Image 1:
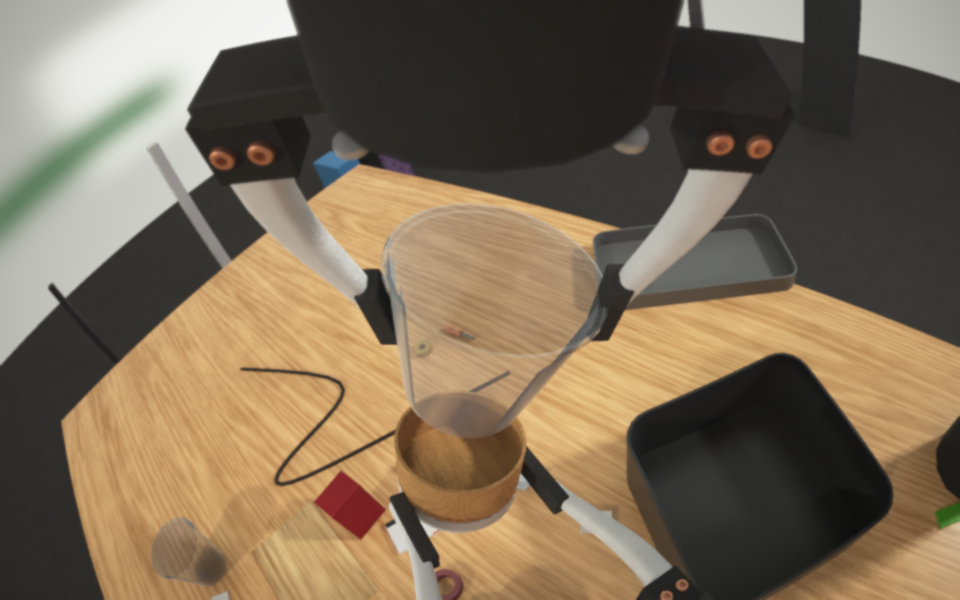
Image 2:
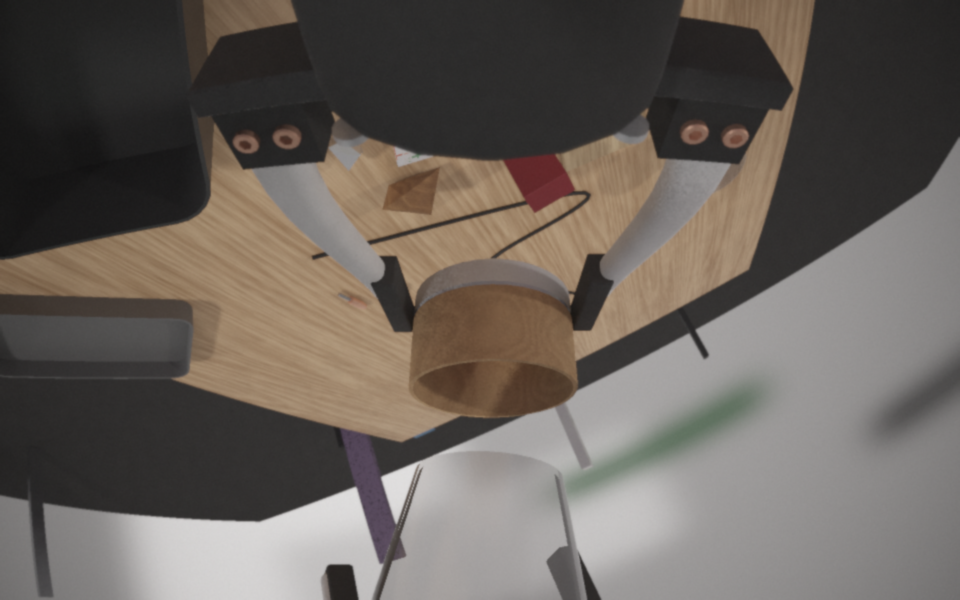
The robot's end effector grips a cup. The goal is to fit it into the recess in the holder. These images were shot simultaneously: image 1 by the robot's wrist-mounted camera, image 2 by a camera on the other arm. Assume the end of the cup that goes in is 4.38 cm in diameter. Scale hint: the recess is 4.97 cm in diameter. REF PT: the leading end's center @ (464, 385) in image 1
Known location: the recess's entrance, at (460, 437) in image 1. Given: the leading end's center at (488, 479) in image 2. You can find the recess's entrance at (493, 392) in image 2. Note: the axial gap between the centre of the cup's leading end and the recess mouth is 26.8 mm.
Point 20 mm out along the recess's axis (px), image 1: (462, 403)
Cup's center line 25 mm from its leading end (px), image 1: (478, 339)
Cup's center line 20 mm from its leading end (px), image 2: (484, 544)
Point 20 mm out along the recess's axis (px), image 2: (493, 455)
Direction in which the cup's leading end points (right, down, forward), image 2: [0.07, -0.76, 0.65]
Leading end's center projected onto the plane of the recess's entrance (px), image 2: (488, 395)
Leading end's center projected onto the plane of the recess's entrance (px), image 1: (461, 432)

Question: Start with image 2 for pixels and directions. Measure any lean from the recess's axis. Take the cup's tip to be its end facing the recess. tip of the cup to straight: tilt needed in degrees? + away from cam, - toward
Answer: -10°

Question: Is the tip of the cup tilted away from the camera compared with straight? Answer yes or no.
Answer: yes

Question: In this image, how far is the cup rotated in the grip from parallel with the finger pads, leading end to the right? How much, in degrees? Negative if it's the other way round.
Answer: 13

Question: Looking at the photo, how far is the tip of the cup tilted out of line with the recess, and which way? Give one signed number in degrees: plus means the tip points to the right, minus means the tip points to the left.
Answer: 3°

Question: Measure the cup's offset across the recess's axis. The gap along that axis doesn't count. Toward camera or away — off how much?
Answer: 2.2 mm away from the camera.

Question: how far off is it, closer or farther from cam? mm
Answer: farther, 2.2 mm

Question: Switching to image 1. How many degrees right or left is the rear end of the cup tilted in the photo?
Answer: 8° right.

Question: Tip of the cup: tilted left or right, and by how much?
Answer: Left by 8°
